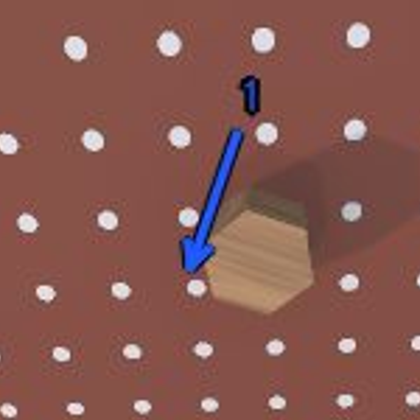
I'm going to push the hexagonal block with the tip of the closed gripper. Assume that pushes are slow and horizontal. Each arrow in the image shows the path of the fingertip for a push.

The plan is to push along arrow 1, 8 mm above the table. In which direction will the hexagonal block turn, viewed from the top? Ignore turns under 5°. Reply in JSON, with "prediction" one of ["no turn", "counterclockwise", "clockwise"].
{"prediction": "counterclockwise"}

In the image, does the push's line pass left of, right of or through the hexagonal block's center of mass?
Left of it

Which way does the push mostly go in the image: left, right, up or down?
down
